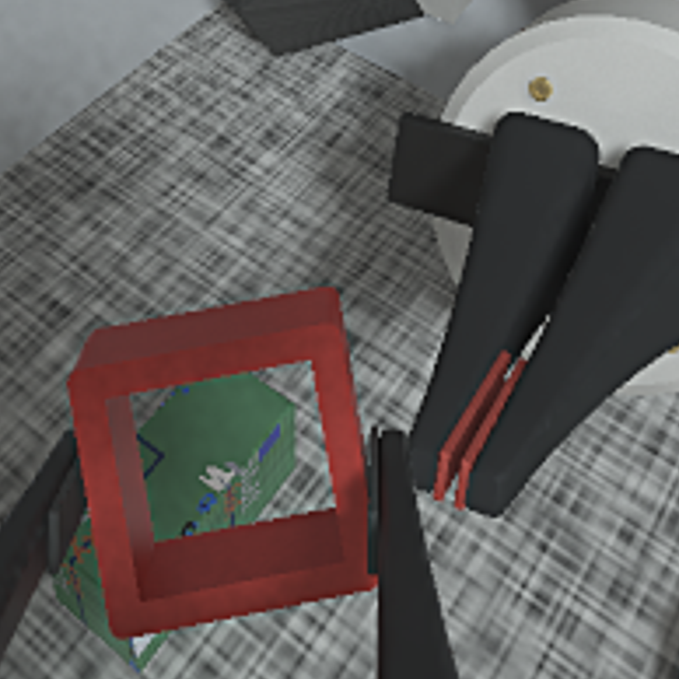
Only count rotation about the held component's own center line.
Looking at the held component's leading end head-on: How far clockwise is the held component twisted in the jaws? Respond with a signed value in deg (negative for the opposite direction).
10
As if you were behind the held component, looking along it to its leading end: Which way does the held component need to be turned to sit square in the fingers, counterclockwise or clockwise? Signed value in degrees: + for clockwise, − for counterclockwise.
10
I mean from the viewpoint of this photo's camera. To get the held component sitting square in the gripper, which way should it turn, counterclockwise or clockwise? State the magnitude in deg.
clockwise, 10°
